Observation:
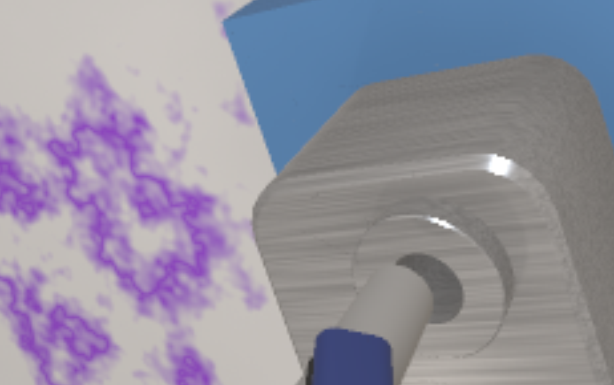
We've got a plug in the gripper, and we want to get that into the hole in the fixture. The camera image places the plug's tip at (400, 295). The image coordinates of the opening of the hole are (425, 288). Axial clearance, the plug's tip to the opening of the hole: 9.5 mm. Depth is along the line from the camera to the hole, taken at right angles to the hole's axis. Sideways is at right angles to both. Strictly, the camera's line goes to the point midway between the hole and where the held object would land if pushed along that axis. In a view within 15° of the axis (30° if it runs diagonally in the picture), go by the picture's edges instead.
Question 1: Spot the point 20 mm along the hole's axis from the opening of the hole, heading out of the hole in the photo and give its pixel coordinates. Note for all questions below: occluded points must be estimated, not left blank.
(384, 366)

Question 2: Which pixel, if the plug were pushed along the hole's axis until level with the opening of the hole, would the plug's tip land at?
(418, 262)

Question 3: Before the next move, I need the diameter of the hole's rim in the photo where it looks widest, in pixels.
81 px

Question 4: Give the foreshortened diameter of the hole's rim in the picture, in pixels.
62 px

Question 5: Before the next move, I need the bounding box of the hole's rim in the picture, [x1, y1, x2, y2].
[389, 253, 463, 323]

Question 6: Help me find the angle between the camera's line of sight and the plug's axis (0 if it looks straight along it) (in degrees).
40 degrees

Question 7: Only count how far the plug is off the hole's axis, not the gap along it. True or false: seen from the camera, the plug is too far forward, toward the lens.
True

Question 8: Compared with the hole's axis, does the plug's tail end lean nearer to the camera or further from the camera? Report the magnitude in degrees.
0 degrees
